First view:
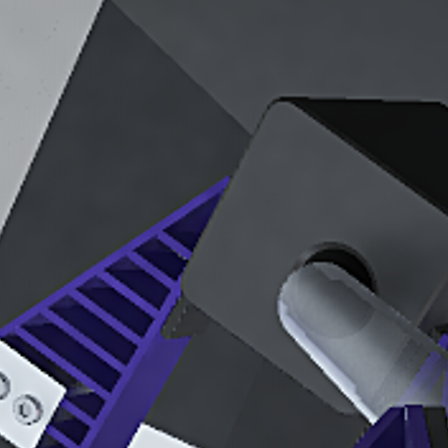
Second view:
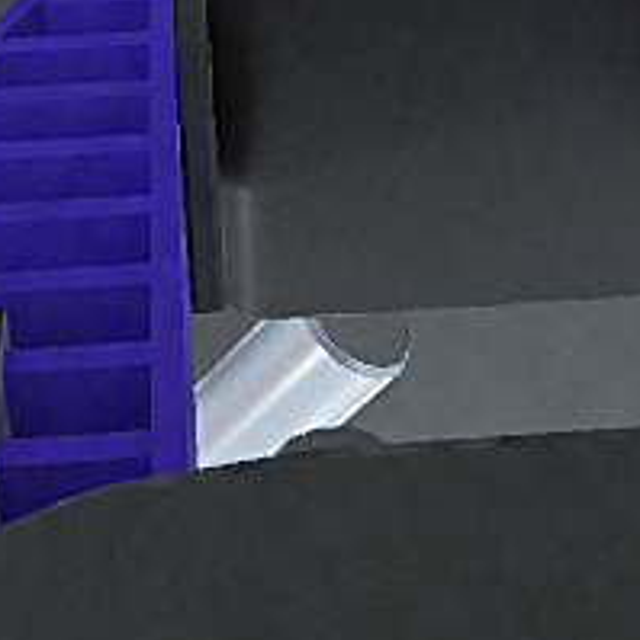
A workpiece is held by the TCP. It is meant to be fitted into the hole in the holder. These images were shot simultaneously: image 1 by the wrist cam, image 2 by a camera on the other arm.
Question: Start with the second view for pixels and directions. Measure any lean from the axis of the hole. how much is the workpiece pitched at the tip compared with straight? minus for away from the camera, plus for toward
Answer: +11.4°

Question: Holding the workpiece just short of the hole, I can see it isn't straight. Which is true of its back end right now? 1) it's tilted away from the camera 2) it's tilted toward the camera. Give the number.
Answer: 1

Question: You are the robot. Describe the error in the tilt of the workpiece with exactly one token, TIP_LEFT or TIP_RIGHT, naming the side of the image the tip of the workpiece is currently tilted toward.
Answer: TIP_RIGHT

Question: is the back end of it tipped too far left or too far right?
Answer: left

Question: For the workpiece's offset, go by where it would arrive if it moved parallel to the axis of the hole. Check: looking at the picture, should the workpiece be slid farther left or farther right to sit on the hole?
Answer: Farther right

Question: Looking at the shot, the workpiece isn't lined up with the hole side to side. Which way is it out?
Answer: Left
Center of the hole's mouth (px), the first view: (332, 290)
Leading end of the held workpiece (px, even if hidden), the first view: (317, 302)
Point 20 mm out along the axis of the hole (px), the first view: (286, 307)
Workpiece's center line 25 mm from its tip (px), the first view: (364, 345)
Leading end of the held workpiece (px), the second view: (360, 315)
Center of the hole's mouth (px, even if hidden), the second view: (384, 203)
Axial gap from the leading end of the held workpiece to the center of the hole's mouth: 13.6 mm
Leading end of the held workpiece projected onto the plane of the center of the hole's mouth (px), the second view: (360, 196)
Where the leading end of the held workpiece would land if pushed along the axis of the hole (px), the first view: (346, 291)

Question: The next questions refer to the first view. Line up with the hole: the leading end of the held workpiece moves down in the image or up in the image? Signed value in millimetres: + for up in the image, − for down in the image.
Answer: +0.9

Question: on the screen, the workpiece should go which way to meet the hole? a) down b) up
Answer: b

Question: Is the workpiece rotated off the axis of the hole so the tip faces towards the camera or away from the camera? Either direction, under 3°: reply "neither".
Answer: Away

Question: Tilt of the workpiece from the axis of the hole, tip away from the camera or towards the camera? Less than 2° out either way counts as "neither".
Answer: Away
